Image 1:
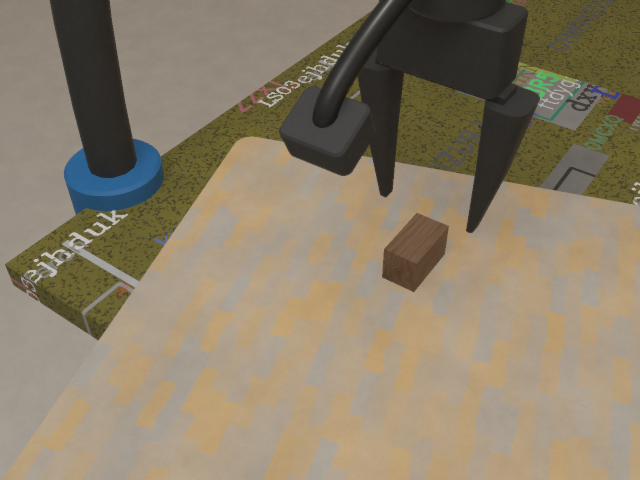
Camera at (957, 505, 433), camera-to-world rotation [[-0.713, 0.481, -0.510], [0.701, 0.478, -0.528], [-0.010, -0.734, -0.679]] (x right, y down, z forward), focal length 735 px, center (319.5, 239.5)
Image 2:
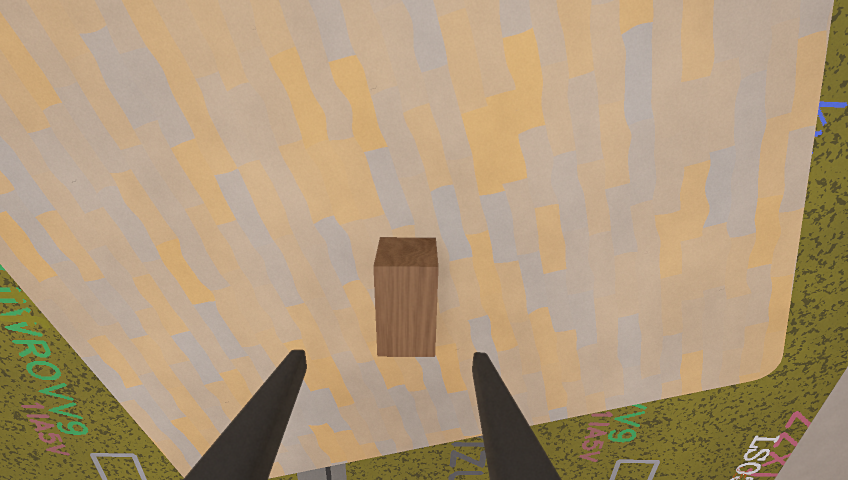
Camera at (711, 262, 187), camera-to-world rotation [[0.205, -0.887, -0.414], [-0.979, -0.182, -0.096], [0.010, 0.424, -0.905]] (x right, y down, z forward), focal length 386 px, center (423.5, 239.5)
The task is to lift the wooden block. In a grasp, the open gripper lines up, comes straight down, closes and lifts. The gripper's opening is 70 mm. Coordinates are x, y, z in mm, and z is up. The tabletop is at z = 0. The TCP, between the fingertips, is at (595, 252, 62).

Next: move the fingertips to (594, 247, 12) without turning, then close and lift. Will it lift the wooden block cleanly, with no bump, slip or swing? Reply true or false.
true

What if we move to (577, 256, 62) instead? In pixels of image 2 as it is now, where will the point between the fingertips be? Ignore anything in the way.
(373, 390)

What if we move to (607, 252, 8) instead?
(400, 272)

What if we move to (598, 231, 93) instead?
(443, 426)

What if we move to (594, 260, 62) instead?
(370, 359)

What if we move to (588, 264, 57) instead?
(360, 360)

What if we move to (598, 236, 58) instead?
(428, 355)

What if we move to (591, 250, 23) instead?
(397, 314)

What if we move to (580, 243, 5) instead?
(406, 313)
